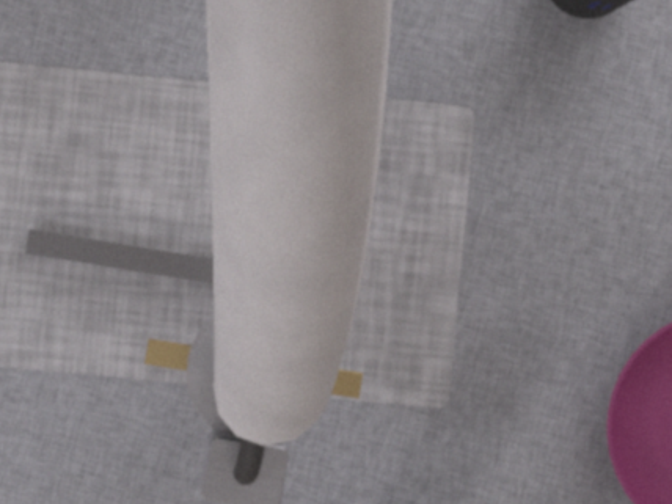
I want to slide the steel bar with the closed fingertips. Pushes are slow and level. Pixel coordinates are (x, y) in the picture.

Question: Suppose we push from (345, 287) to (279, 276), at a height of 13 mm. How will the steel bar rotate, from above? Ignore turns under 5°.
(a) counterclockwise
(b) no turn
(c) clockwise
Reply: b
